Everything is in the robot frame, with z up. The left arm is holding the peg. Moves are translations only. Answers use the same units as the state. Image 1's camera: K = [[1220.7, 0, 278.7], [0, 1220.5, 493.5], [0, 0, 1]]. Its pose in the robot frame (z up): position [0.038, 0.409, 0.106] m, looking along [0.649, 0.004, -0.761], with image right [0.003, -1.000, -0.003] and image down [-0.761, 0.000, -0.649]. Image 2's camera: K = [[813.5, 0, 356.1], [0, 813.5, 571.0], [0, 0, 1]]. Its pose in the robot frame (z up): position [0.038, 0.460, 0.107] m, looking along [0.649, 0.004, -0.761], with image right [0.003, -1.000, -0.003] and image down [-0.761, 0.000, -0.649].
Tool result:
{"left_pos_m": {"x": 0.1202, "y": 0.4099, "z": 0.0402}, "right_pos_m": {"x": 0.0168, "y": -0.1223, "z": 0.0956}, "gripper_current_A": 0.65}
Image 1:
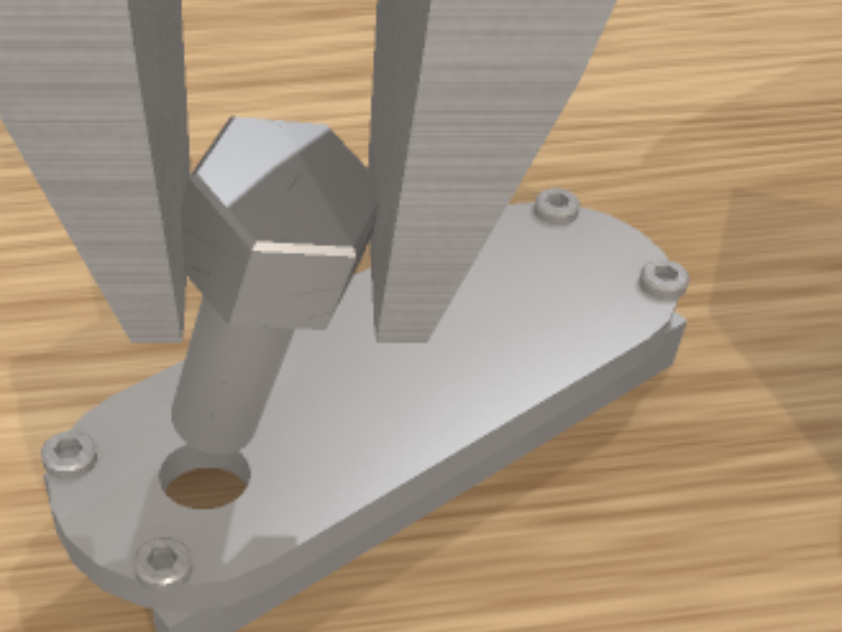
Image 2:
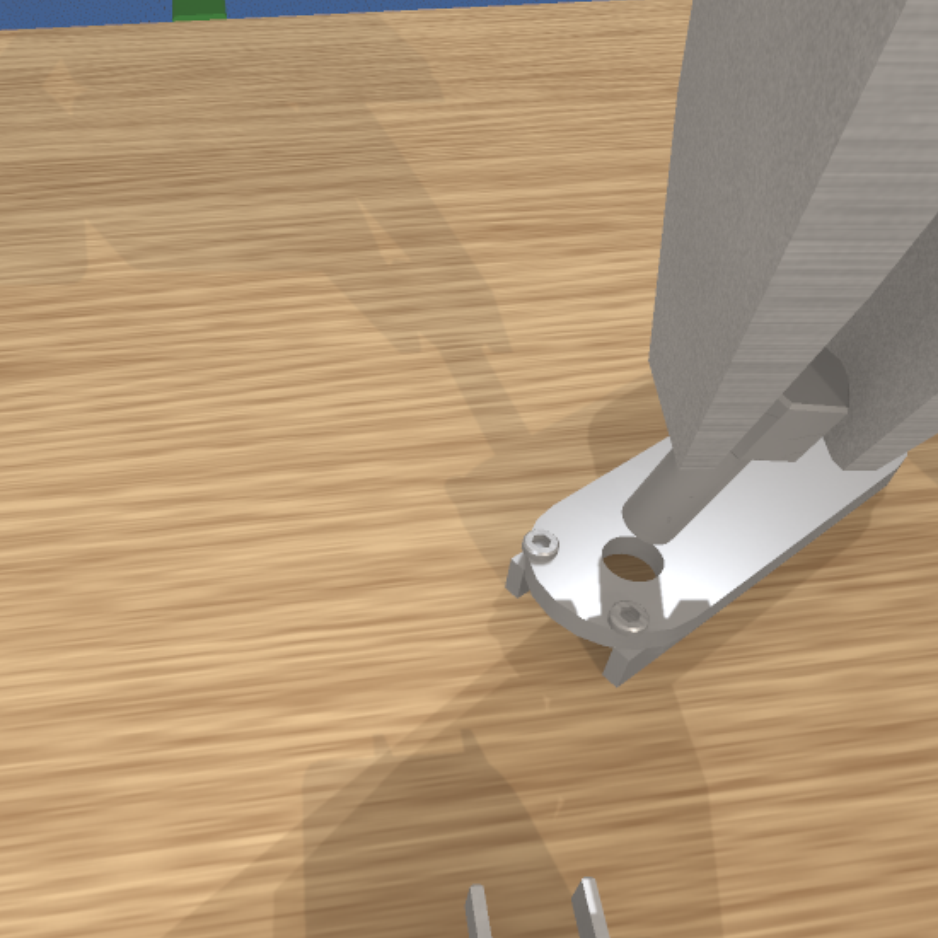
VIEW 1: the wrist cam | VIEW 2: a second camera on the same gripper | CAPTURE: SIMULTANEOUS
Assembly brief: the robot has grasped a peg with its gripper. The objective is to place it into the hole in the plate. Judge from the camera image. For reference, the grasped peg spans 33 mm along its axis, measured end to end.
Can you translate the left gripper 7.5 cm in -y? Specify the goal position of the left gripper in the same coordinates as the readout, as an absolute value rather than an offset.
{"x": 0.1202, "y": 0.3349, "z": 0.0402}
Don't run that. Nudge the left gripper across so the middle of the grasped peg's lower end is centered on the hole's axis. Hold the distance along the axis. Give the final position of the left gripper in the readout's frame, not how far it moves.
{"x": 0.1183, "y": 0.4111, "z": 0.0402}
